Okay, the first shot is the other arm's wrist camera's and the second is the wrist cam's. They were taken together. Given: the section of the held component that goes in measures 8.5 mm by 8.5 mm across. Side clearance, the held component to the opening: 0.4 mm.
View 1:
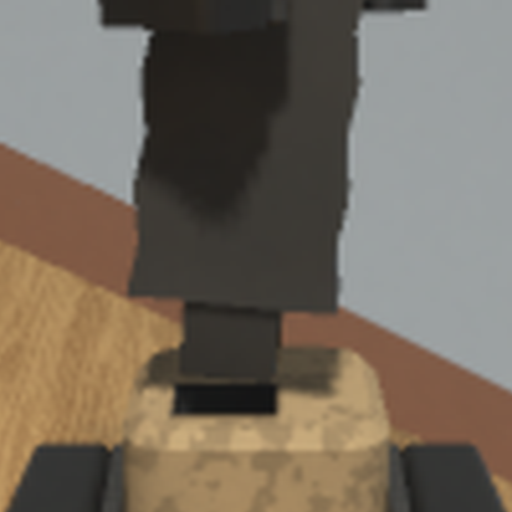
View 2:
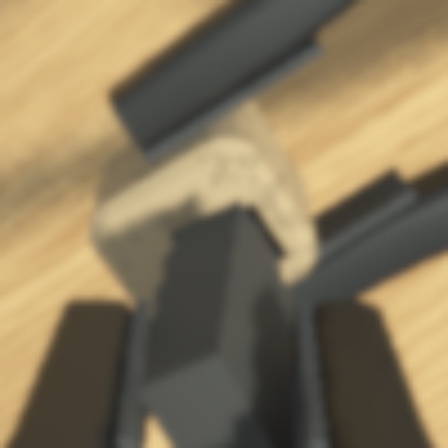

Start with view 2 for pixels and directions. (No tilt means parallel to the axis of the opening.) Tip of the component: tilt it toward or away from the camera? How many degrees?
Toward, 3.5°
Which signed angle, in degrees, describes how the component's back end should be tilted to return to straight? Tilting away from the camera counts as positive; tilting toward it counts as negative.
+3.5°
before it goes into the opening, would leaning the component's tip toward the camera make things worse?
no
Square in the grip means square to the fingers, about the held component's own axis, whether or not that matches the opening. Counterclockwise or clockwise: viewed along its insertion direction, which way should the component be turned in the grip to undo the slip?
It should be turned clockwise in the grip.
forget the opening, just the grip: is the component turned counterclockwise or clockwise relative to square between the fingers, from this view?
counterclockwise
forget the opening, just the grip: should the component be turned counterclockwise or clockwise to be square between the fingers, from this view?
clockwise
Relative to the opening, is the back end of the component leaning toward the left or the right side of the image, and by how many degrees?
Toward the left side, 3.3 degrees
